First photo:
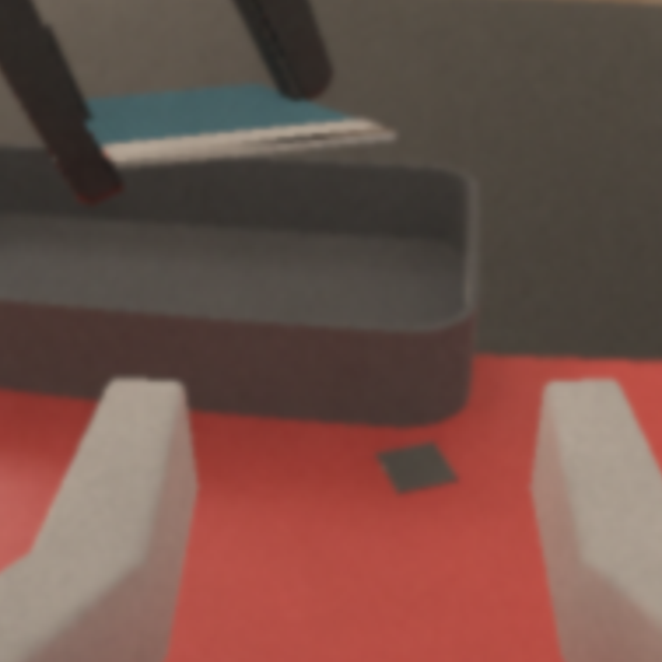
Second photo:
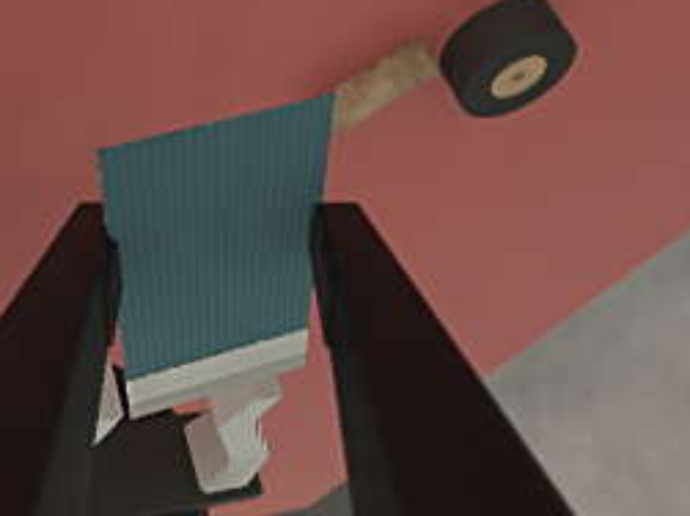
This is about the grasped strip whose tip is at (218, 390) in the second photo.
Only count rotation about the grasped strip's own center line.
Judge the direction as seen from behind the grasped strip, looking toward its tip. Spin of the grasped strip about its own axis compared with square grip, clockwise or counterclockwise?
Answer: counterclockwise

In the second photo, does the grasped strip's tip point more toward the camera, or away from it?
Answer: away

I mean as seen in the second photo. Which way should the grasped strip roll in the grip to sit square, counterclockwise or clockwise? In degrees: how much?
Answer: 20° clockwise

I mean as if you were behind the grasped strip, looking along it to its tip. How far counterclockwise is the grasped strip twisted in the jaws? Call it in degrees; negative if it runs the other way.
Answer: 20

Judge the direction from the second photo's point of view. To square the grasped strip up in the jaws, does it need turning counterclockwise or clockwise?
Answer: clockwise
